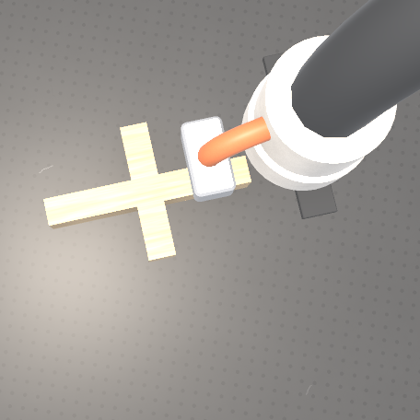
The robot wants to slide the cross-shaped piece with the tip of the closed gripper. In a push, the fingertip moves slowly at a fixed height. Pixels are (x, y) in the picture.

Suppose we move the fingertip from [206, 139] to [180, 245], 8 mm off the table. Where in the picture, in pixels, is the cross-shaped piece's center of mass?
[147, 193]

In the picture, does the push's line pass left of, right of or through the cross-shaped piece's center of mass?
Right of it

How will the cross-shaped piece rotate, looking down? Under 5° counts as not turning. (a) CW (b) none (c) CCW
a
